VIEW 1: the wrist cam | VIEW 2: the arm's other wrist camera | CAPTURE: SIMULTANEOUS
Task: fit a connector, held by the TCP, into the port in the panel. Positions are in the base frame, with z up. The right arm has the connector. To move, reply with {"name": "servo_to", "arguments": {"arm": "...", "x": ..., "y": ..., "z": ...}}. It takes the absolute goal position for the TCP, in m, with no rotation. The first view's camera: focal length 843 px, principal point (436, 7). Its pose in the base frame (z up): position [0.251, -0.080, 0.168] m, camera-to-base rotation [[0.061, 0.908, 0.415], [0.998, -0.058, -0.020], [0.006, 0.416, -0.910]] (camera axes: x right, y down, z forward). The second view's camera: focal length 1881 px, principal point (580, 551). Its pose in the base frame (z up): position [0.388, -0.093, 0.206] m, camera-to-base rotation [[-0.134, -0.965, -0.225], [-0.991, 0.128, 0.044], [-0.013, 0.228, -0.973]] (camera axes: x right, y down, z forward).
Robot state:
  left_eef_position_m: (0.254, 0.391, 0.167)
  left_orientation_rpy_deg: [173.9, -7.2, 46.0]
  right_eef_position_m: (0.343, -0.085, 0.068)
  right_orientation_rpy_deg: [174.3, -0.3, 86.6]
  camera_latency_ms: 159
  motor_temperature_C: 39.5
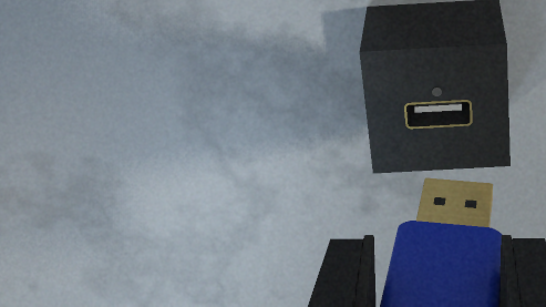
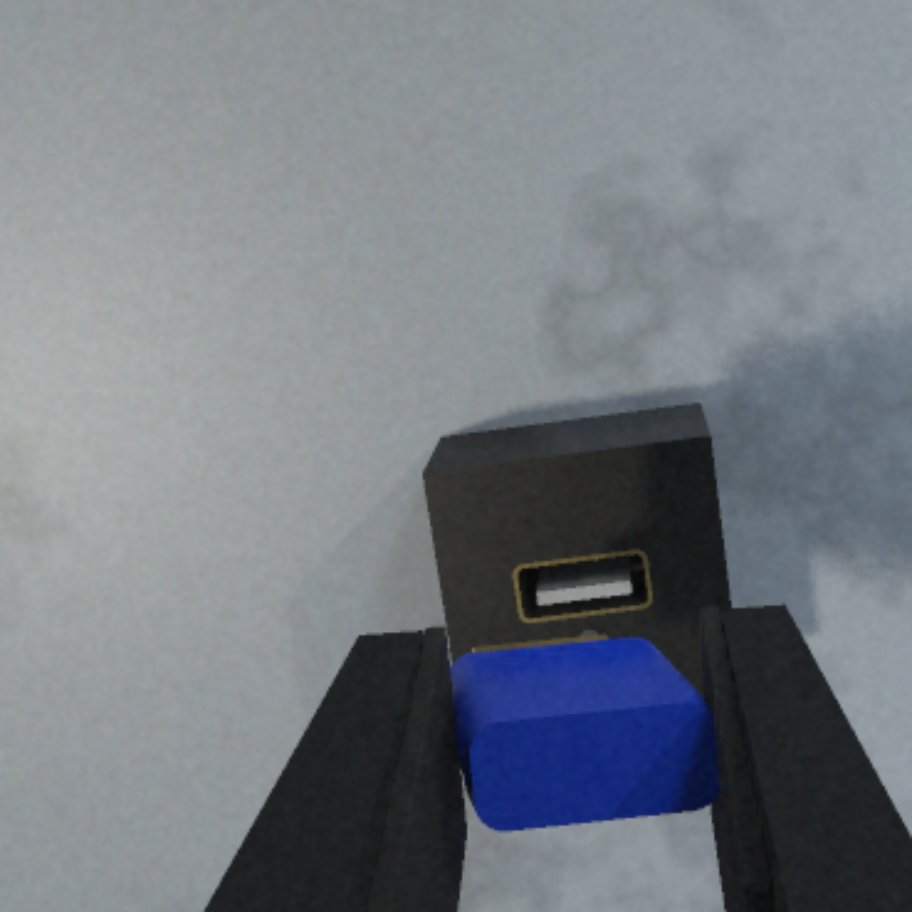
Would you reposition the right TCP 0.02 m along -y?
{"name": "servo_to", "arguments": {"arm": "right", "x": 0.343, "y": -0.105, "z": 0.068}}
